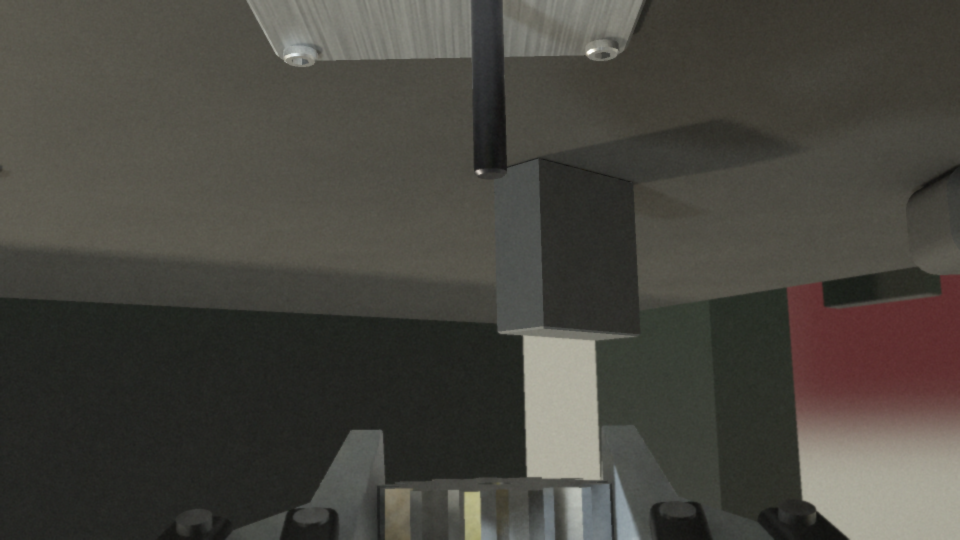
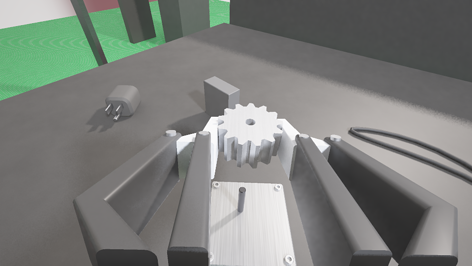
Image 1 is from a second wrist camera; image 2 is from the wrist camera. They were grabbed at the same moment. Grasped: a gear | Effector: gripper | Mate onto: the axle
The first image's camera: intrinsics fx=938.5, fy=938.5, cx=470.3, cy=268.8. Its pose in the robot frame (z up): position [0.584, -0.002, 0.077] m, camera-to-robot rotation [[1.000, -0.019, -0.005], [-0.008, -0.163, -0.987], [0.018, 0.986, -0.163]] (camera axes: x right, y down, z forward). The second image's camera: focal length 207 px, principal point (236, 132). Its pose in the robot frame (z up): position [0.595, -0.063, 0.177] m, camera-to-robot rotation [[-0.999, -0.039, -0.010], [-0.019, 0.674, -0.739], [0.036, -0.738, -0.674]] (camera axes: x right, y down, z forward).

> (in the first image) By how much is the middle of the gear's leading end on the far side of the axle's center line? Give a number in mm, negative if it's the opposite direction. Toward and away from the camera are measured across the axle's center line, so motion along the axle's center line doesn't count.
0.0
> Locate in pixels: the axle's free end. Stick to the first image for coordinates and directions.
(490, 176)
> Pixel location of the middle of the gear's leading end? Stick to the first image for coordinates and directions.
(494, 483)
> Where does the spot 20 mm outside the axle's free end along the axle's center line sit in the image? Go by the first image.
(493, 295)
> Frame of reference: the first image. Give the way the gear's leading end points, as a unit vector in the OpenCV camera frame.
[-0.02, -0.99, 0.17]
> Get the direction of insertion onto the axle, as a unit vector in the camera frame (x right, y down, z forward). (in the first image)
[-0.02, -0.99, 0.16]
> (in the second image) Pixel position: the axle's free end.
(242, 189)
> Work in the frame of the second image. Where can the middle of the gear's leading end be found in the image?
(247, 144)
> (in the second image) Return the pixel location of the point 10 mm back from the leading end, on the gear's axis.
(249, 132)
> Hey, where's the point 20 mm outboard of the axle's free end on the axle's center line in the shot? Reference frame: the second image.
(244, 173)
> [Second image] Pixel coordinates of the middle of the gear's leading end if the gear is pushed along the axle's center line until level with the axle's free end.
(243, 189)
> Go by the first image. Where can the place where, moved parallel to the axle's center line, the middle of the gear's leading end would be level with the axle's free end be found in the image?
(487, 176)
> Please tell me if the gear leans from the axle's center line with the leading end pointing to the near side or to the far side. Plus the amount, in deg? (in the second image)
0 degrees
